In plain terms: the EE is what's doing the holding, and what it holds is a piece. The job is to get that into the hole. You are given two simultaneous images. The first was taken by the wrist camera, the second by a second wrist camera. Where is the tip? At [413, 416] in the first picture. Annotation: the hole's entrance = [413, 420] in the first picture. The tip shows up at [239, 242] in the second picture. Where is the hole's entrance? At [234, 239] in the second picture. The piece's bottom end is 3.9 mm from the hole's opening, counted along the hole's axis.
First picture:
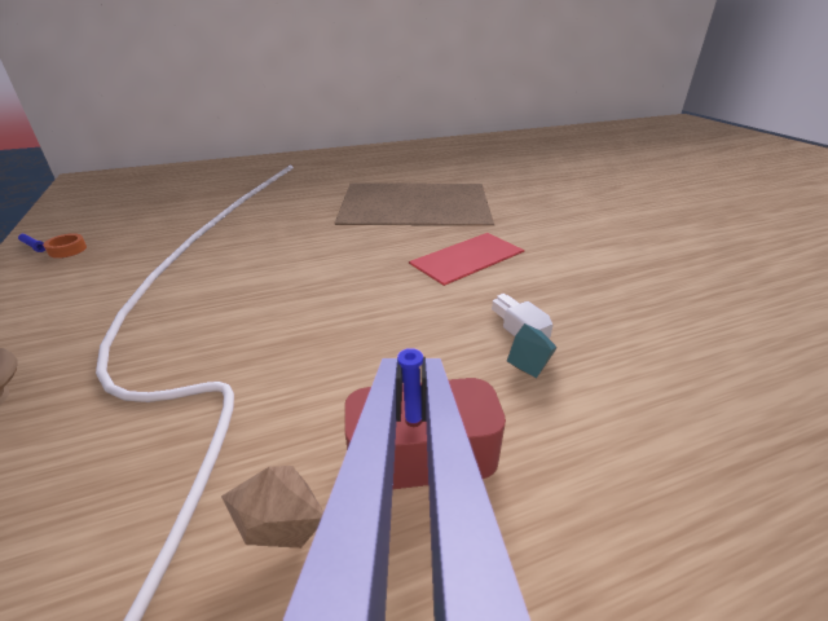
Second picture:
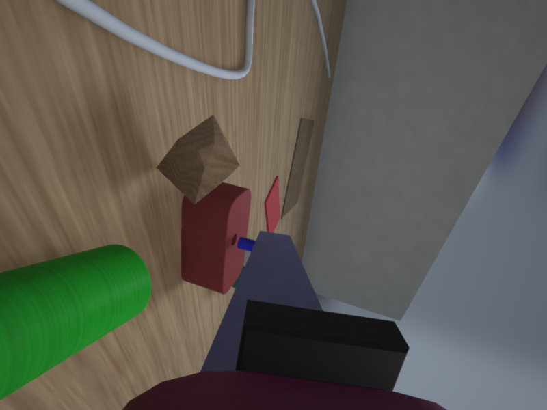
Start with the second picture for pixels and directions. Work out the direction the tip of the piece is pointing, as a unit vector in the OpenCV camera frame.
[-0.95, -0.21, 0.23]

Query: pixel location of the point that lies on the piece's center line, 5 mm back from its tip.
[248, 244]

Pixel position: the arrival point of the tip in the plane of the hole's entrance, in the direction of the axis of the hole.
[233, 240]

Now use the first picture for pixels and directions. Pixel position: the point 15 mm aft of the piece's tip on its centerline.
[411, 387]

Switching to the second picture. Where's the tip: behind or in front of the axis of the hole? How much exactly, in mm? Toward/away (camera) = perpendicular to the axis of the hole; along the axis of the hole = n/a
1.5 mm in front

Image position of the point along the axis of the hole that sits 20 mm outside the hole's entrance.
[267, 249]

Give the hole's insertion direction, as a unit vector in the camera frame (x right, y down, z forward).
[-0.94, -0.25, 0.23]

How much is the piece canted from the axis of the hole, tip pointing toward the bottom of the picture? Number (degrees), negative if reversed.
2

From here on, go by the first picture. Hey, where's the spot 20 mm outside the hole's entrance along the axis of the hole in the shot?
[413, 382]

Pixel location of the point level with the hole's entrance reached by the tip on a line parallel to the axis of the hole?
[413, 423]
